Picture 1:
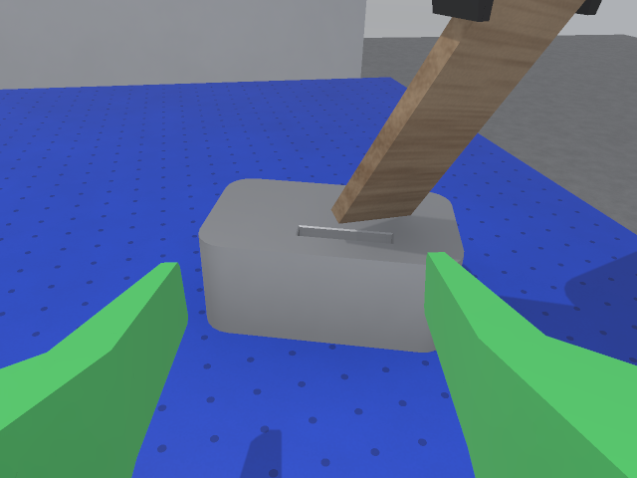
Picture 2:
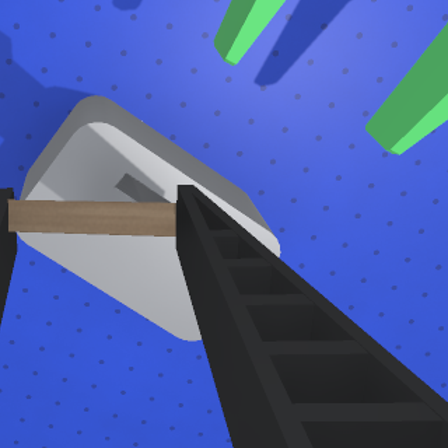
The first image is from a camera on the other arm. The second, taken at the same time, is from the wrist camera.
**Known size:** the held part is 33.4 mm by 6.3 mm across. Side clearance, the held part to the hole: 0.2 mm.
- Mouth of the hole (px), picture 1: (344, 234)
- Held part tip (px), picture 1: (372, 212)
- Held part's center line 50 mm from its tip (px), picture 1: (452, 102)
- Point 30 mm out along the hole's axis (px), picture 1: (350, 155)
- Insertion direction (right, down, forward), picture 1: [-0.03, 0.86, 0.52]
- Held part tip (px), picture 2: (131, 210)
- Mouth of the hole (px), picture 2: (157, 205)
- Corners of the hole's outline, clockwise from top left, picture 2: (126, 173), (199, 222), (187, 235), (115, 187)
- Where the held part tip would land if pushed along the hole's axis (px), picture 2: (129, 202)
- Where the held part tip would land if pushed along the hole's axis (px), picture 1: (370, 229)
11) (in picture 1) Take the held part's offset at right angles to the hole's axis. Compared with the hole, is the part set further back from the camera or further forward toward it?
Further back
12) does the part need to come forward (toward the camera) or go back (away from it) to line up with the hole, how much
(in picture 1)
forward, 5 mm
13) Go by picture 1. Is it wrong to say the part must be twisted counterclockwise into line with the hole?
Yes
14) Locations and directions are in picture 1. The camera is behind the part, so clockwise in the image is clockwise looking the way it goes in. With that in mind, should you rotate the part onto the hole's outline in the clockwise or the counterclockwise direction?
Rotate it in the clockwise direction.
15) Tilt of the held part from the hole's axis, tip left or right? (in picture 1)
Left
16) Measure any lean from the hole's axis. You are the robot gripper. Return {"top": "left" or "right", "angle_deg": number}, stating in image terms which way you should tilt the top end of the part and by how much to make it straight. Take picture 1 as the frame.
{"top": "left", "angle_deg": 23}
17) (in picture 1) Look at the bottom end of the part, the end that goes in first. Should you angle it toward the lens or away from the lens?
toward
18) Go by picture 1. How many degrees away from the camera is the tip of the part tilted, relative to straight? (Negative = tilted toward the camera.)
16°
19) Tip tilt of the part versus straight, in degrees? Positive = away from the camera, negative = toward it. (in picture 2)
+27°
